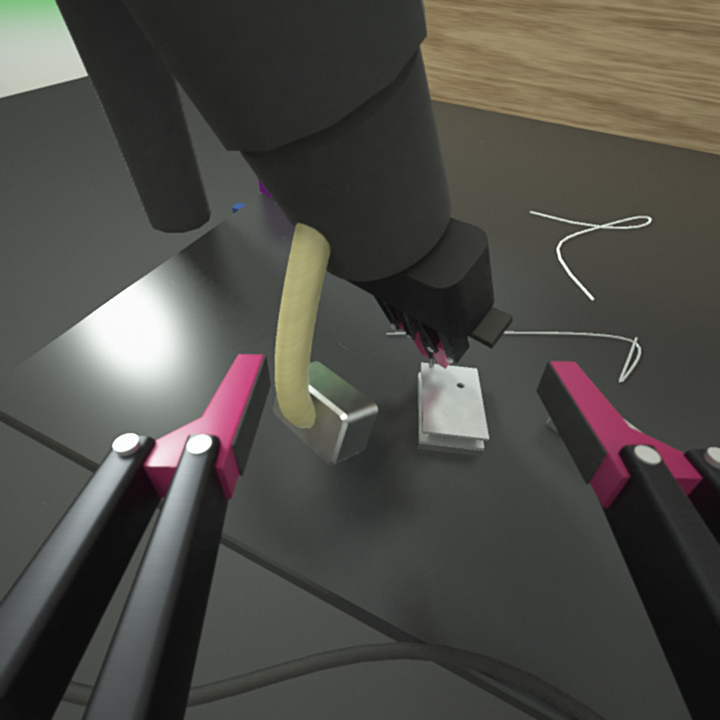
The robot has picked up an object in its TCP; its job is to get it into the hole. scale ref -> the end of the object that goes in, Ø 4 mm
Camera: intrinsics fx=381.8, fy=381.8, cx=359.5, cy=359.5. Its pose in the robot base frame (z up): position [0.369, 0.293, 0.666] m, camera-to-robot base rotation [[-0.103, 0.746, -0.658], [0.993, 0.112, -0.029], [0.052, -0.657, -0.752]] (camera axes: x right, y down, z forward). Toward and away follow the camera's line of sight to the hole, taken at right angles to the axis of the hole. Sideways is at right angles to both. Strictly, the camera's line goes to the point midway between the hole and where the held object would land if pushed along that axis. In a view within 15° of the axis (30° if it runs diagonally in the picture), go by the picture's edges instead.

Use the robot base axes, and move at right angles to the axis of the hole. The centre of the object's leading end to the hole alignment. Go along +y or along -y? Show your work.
Move right ≈ 24.6 mm, along [0.27, 0.96, 0.02]
Move farther from the camera ≈ -7.6 mm, along [-0.96, 0.27, -0.08]
y: 24.6 × 0.96 + -7.6 × 0.27 = 21.6 mm
Answer: +y
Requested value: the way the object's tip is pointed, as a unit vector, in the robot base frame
[0.03, -0.06, -1.00]
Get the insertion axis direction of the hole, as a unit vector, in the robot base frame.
[0.08, 0.00, -1.00]
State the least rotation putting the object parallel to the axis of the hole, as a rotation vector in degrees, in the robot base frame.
[3, -3, 0]
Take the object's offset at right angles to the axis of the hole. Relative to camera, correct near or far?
Near
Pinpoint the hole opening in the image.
(460, 385)
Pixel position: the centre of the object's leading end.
(430, 366)
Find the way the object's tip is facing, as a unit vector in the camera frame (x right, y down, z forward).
[-0.11, 0.67, 0.73]
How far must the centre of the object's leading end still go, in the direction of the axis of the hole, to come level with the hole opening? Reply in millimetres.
2.0 mm
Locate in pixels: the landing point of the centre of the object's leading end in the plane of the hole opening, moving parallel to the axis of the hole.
(430, 368)
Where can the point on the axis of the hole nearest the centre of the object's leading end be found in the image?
(461, 383)
